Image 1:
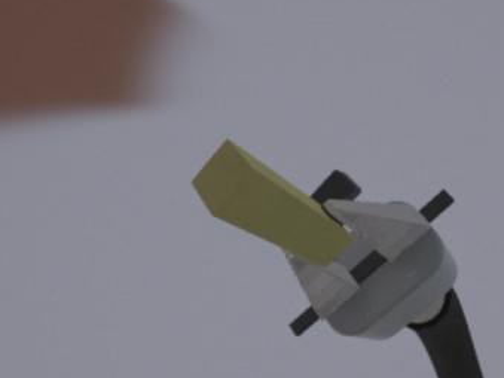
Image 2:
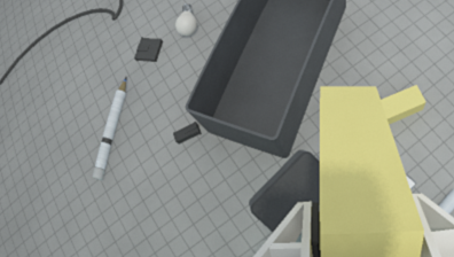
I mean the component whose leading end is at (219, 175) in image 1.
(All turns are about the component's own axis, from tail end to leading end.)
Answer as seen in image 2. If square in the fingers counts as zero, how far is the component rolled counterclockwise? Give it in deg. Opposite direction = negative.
-4

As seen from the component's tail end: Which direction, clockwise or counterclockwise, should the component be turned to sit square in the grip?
Counterclockwise
